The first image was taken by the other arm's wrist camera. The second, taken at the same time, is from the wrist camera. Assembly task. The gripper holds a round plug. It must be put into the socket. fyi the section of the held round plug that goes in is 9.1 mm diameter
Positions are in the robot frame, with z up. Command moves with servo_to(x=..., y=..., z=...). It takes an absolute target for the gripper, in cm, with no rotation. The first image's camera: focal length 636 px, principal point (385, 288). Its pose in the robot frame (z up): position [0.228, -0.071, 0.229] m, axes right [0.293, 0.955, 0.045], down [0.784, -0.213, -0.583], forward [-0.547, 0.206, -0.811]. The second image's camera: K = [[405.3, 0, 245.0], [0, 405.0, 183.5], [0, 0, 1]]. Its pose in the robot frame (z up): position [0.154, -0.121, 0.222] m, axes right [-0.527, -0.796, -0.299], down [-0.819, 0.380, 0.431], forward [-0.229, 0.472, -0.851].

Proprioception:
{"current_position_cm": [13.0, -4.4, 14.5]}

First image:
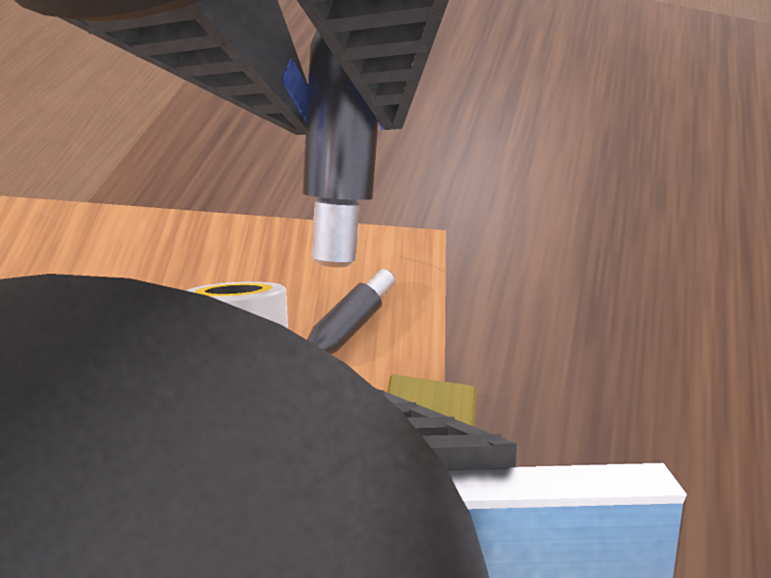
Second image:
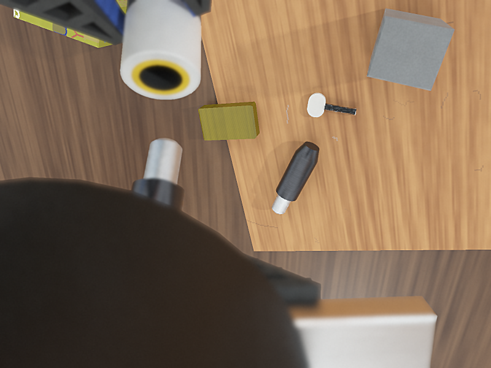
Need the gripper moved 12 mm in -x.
servo_to(x=11.8, y=-4.4, z=14.5)
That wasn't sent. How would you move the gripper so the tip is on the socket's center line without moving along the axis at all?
servo_to(x=14.3, y=-6.4, z=16.2)
